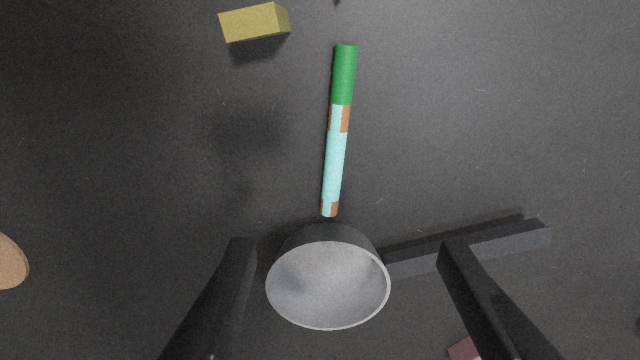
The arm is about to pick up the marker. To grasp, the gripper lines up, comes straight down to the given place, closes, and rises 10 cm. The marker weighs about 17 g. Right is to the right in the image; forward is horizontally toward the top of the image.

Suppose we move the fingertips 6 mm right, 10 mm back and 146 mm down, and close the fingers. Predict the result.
It's held firmly, and lifts cleanly.

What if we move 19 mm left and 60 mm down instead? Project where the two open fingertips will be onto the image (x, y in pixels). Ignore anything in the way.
(244, 173) and (362, 175)

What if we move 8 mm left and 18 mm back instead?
(238, 287) and (406, 289)

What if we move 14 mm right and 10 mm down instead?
(300, 231) and (466, 233)
